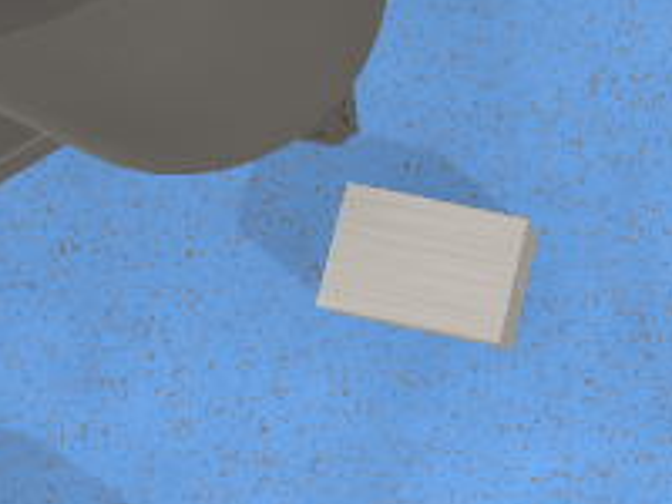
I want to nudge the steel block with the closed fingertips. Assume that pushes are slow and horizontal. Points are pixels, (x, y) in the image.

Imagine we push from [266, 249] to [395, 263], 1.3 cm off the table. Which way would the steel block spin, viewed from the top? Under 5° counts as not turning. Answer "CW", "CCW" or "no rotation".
no rotation
